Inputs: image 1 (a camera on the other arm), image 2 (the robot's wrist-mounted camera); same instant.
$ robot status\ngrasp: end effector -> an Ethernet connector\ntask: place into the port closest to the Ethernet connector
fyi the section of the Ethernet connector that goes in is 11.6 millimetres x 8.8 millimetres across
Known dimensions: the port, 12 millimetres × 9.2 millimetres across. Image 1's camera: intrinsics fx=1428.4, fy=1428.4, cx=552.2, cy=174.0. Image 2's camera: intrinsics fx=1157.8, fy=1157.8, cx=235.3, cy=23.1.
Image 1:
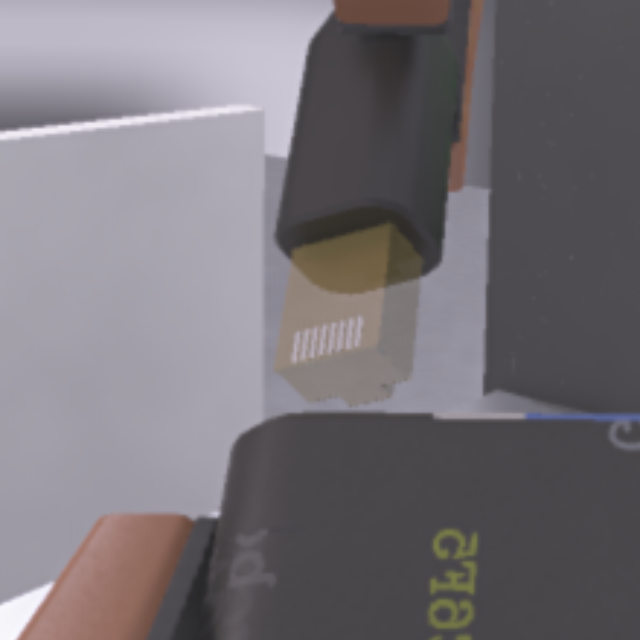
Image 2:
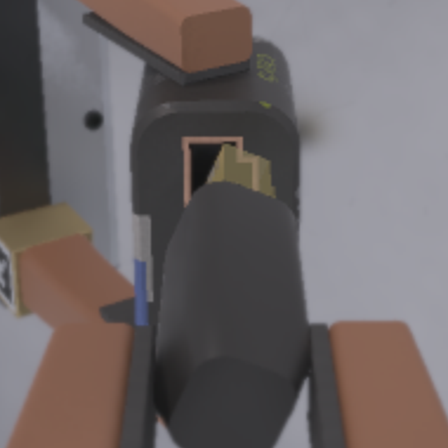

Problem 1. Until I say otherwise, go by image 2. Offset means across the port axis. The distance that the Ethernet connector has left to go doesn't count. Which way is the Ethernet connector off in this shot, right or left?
It's off to the right.

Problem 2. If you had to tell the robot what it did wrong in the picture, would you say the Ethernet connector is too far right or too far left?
I'd say it's too far right.

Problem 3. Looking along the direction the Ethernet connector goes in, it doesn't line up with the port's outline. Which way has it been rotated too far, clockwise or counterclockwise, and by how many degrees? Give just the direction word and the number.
clockwise 23

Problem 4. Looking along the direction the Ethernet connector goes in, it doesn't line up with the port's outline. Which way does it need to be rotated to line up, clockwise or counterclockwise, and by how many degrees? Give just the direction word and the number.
counterclockwise 23

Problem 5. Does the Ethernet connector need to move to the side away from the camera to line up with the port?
Yes

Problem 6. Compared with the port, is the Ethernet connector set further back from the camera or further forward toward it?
Further forward
